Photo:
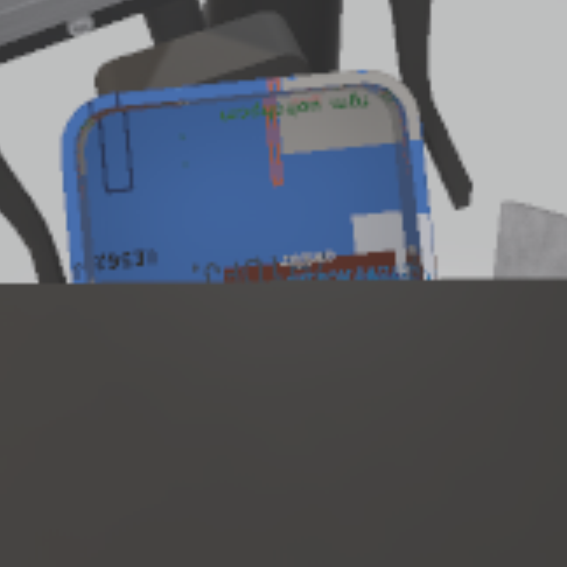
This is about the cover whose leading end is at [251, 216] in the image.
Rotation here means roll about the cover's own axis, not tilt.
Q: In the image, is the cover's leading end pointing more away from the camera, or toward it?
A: Toward

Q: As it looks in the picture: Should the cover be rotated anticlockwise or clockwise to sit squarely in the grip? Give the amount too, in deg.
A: Anticlockwise, 15.0°

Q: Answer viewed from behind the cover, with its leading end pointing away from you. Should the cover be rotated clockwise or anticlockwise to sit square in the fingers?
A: Clockwise
